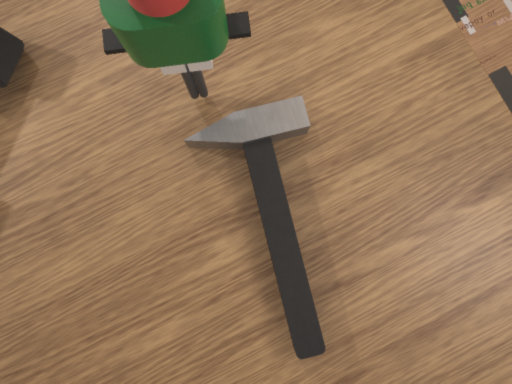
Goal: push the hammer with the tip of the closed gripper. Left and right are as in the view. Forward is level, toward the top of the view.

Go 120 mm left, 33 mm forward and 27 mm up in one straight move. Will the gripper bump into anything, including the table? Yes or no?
No
